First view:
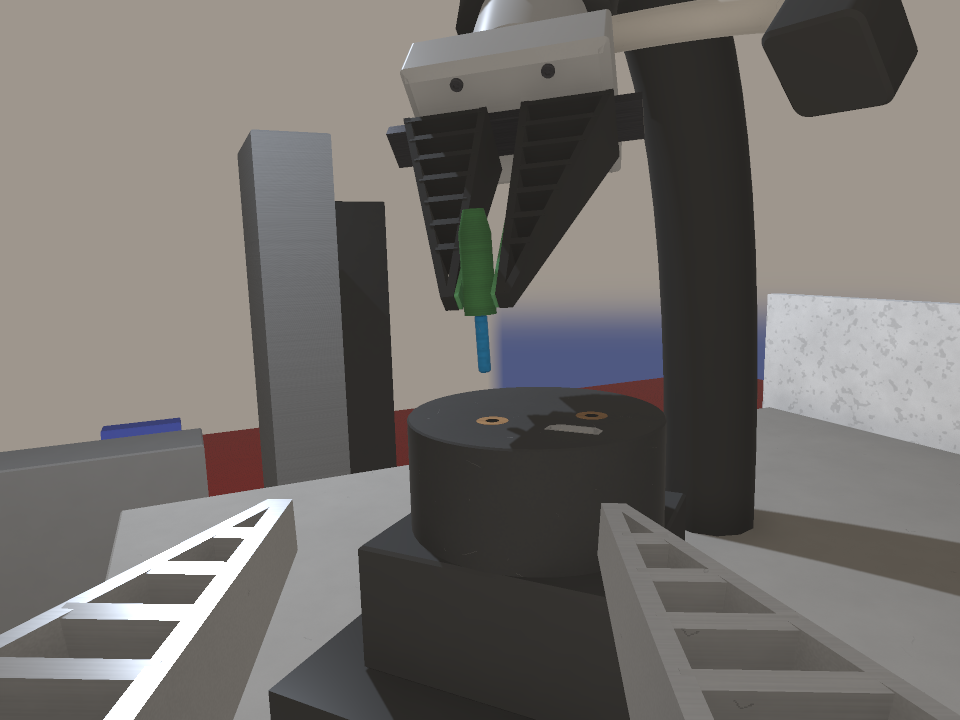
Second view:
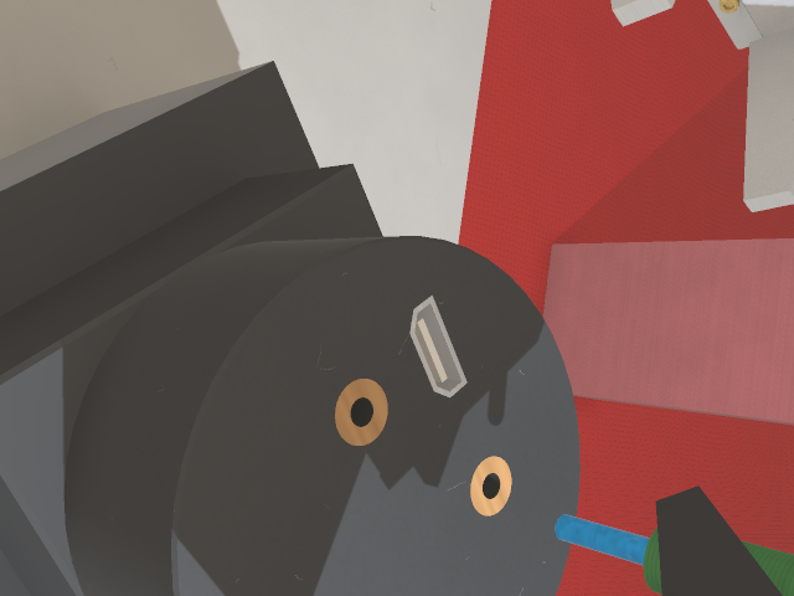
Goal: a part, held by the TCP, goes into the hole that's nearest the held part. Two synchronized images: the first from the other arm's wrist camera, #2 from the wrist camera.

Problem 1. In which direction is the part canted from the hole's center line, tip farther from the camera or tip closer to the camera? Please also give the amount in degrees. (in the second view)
2.5° closer
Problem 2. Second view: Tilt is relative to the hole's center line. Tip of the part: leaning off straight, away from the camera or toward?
Toward
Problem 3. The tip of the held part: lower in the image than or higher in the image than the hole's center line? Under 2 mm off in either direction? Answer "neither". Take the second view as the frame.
Lower
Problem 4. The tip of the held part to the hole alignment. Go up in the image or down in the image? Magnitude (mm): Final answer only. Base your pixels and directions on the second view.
3.5 mm up
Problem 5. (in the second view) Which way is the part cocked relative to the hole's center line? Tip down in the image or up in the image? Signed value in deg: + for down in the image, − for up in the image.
-1.4
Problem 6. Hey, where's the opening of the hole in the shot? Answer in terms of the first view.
(492, 420)
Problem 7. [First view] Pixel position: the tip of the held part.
(484, 372)
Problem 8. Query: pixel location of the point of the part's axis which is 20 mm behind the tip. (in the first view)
(480, 307)
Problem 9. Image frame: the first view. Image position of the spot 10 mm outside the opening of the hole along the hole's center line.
(491, 389)
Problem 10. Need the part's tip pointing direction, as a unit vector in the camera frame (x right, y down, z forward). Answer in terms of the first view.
[0.07, 0.99, 0.15]
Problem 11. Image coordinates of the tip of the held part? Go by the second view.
(560, 526)
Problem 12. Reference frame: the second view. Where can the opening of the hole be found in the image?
(491, 486)
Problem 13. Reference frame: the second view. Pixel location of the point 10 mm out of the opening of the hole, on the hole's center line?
(537, 497)
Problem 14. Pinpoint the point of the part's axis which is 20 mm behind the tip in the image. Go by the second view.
(675, 560)
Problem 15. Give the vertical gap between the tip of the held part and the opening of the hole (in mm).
14.8
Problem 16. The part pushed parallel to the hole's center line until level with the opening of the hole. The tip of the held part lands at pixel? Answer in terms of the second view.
(490, 507)
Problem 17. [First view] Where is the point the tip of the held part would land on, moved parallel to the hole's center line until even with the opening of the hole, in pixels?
(486, 418)
